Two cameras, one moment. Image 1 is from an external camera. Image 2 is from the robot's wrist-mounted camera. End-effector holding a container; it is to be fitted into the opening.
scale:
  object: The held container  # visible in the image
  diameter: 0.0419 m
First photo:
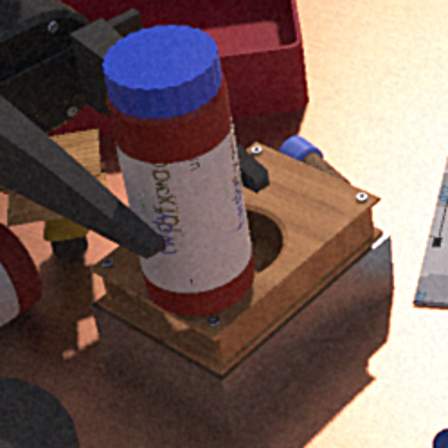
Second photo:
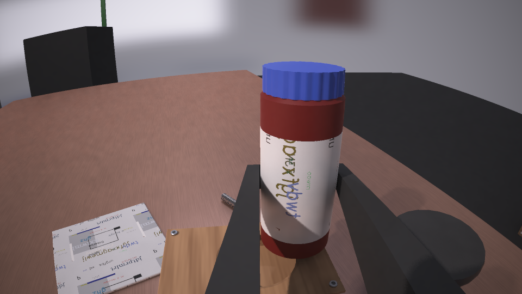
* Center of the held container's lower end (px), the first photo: (201, 281)
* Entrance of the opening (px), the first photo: (226, 242)
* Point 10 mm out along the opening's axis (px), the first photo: (223, 223)
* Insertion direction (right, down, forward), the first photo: [0.11, 0.80, 0.59]
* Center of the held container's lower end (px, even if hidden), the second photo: (294, 237)
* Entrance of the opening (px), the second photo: (257, 256)
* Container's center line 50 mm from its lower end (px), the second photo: (299, 167)
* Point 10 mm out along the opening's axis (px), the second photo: (257, 244)
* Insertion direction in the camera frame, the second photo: [0.01, 0.92, 0.40]
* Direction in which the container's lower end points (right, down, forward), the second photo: [0.00, 0.92, 0.40]
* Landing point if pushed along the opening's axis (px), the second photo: (294, 241)
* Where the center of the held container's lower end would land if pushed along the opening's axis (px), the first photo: (202, 287)
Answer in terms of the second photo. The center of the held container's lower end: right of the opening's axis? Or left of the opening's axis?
Right
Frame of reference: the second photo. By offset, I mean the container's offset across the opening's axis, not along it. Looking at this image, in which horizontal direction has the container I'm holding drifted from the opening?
To the right.
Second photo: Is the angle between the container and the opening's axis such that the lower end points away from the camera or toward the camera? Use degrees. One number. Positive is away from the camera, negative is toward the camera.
0
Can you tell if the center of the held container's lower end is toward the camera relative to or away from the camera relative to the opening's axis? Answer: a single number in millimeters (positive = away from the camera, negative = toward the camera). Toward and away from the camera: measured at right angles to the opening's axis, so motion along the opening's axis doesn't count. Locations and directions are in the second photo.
15
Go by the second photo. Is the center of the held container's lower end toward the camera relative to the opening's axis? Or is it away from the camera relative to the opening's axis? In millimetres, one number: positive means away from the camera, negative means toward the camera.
15
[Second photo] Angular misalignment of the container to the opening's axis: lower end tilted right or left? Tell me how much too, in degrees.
0°
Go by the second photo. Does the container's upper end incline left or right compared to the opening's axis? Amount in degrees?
0°
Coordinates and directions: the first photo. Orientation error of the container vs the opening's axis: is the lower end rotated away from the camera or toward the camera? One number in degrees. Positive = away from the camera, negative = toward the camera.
0
